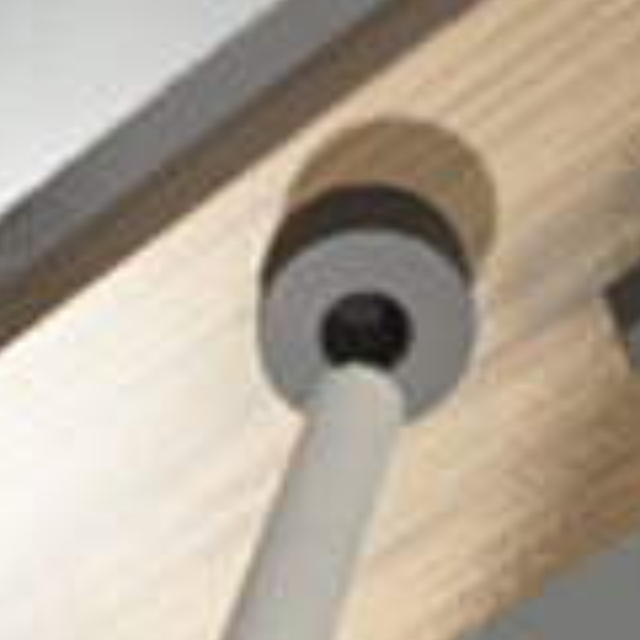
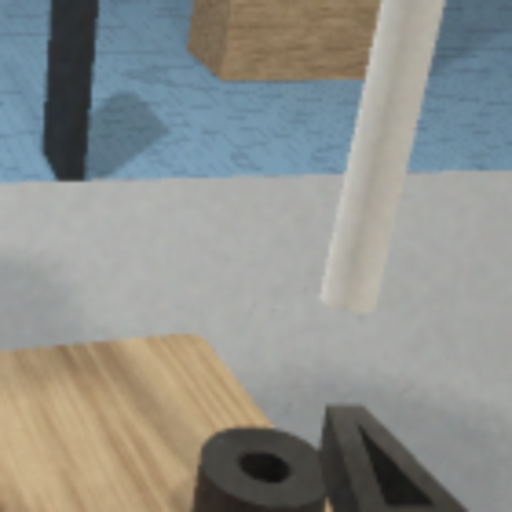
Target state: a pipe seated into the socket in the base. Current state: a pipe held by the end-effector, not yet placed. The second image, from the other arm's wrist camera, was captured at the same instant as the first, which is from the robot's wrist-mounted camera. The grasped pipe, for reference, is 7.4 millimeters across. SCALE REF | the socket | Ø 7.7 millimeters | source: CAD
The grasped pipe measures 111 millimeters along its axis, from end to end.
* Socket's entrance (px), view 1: (365, 335)
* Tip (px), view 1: (357, 408)
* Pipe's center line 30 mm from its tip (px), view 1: (292, 593)
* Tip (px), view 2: (347, 302)
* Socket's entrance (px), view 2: (265, 464)
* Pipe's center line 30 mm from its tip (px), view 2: (394, 86)
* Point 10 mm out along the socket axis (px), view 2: (276, 410)
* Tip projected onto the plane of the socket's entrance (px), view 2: (310, 470)
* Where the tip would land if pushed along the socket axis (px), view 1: (351, 268)
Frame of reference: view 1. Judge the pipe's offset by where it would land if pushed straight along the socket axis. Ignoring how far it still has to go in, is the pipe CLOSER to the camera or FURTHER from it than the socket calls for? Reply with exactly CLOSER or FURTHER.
CLOSER
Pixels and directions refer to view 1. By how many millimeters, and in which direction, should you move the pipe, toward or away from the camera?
6.6 mm away from the camera
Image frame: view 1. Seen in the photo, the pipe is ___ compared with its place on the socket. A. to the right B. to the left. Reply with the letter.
B
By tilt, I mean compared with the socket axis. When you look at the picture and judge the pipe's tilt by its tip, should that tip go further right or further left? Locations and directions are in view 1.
The tip should go further left.
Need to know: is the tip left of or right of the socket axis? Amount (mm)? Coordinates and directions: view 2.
Right, 6.5 mm
